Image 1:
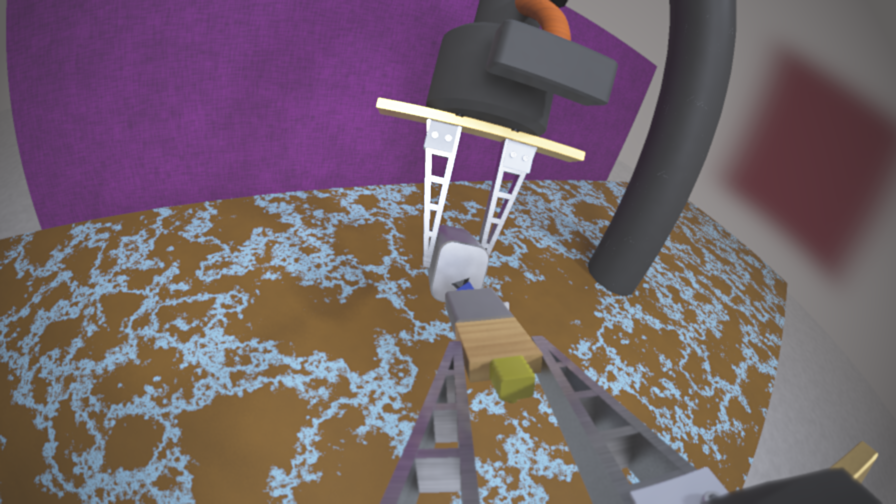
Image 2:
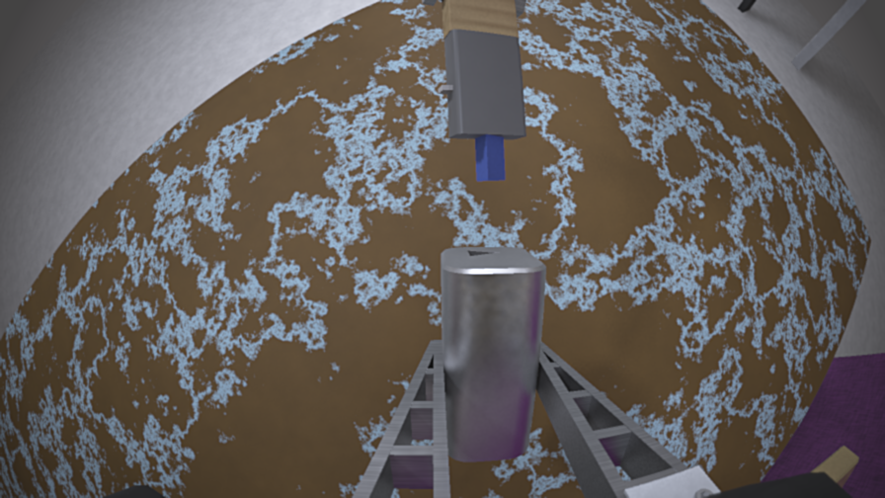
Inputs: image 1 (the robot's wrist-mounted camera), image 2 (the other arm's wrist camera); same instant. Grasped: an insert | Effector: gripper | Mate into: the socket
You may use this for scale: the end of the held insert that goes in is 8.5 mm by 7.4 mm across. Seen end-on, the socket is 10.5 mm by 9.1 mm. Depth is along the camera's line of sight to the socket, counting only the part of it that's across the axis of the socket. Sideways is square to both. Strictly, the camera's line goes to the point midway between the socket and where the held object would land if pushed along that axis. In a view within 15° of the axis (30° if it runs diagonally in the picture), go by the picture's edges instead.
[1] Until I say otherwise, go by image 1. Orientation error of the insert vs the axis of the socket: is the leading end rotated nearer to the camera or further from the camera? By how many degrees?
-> 1.2° nearer
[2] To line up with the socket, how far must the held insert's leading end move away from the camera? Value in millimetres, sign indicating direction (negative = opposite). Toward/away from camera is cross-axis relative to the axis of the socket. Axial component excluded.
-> 5.2
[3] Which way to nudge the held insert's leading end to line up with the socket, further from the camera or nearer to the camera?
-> Further
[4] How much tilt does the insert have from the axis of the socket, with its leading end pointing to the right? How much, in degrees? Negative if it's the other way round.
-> -1.5
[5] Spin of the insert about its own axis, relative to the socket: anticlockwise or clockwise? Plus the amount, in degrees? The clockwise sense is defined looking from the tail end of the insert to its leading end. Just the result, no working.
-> 14.9° anticlockwise
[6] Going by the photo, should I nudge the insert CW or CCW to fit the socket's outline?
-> Nudge it 14.9° CW.
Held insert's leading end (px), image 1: (464, 290)
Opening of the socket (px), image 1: (461, 286)
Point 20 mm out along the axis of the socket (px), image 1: (467, 298)
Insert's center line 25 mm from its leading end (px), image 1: (475, 309)
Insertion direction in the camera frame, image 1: [-0.10, -0.21, 0.97]
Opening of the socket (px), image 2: (478, 252)
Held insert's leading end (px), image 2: (490, 180)
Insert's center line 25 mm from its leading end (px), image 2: (485, 96)
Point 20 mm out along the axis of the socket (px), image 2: (479, 186)
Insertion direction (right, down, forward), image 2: [0.01, 0.99, 0.17]
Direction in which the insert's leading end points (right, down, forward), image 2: [0.04, 0.98, 0.17]
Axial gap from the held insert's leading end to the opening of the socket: 21.8 mm
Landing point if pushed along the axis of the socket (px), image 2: (489, 255)
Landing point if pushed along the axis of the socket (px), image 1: (458, 277)
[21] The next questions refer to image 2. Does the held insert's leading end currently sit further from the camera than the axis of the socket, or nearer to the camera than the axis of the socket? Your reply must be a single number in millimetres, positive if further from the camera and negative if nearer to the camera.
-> -4.1
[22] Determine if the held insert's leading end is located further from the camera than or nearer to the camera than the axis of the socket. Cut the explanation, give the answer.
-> Nearer
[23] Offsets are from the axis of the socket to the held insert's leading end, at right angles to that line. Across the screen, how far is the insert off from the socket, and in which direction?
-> 3.2 mm to the right
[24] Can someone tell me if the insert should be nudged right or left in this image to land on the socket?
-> It should be nudged left.
